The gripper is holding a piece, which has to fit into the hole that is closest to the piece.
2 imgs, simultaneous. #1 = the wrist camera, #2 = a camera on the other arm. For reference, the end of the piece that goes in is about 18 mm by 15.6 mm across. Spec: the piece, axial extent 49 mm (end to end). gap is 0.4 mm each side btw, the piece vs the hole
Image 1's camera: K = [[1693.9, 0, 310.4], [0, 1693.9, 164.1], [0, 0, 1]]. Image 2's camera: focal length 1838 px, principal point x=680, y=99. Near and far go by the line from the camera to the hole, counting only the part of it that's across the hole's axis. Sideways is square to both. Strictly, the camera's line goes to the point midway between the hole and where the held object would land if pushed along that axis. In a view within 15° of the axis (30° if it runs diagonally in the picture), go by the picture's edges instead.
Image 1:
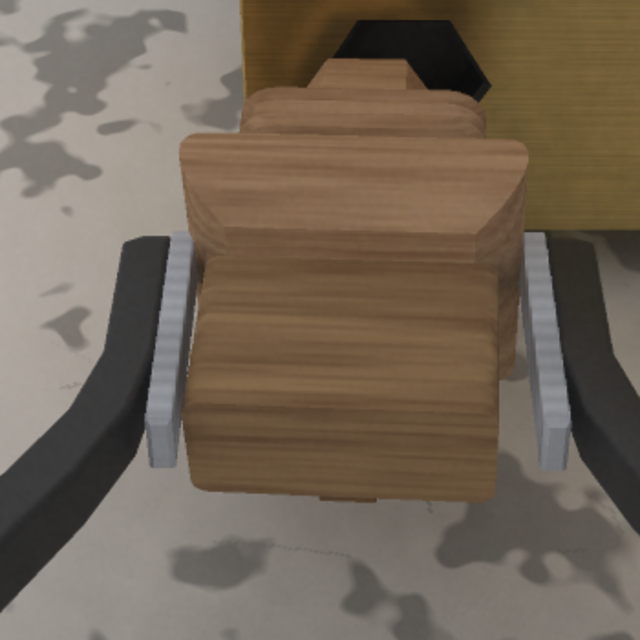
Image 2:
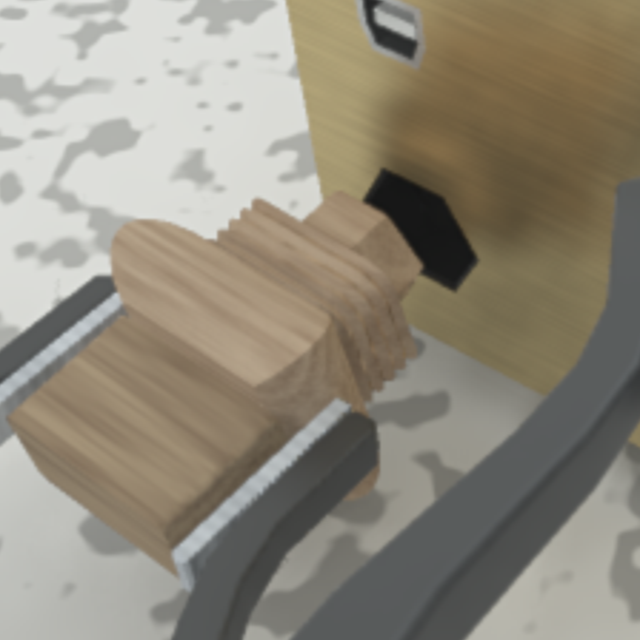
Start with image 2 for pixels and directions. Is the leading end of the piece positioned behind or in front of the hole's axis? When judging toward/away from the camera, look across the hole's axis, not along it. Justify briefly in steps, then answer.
Image 2: tip at x=375, y=239, hole at x=419, y=230
Image 1: tip at x=368, y=108, hole at x=402, y=85
Let g be the gap along the axis, d the offset away from image 2's camera, and s the offset downward in image 2
s ≈ -3.0 mm
In image 2 it looks 5.0 mm out along the axis: 0.86 g + 0.51 d = 5.0
In image 1 it looks -4.0 mm across the axis (right is positive): -0.65 d + 0.76 s = -4.0
Solving: g = 4.2 mm, d = 2.6 mm
Final answer: Behind

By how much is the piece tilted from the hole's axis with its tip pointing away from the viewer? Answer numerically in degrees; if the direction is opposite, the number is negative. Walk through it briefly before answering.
Tip at x=375, y=239
30 mm back along its center line: x=211, y=394
If it were straight, that would be at x=213, y=381
The difference has a component of 13.5 px away from the viewer
At about 3.26 px/mm, that's 13.5 / 3.26 = 4.1 mm
Its tail end leans asin(4.1 / 30) = 8° that way, so its tip points toward the viewer
Final answer: -8

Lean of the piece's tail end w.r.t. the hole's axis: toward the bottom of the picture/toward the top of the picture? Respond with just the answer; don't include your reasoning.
Down

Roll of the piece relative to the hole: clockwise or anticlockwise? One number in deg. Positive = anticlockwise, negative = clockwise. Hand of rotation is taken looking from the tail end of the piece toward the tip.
1
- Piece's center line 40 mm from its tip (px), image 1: x=346, y=382
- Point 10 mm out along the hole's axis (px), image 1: x=404, y=135
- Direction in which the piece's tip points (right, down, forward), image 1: [0.08, -0.69, 0.72]
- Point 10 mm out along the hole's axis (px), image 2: x=369, y=274
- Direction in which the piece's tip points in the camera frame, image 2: [0.60, -0.61, 0.52]
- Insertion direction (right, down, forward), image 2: [0.56, -0.54, 0.63]
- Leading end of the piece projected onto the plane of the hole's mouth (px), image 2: x=396, y=220
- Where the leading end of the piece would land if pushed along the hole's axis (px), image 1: x=367, y=88
